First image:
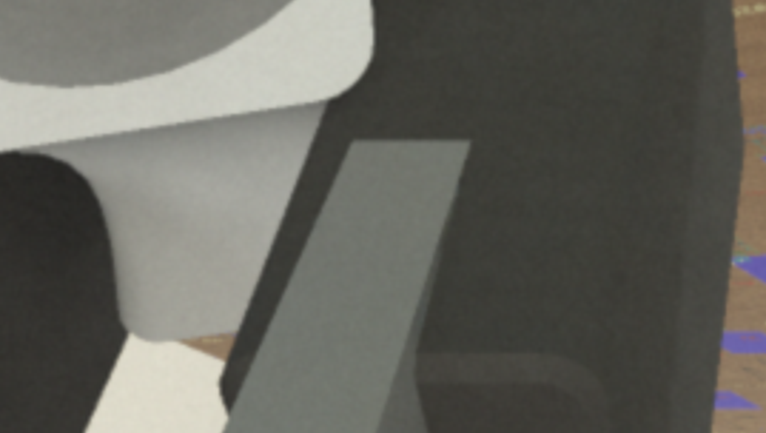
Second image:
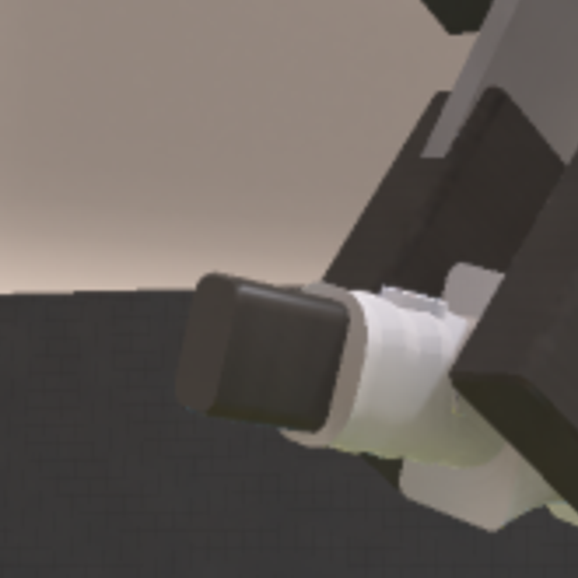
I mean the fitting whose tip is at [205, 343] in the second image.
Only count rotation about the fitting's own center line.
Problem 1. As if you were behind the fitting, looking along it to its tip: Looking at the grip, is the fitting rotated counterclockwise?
yes
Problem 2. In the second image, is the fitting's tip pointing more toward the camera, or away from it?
toward
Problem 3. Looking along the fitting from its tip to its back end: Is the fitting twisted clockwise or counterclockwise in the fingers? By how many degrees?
clockwise, 9.9°
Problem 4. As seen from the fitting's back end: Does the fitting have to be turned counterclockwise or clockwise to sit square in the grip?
clockwise
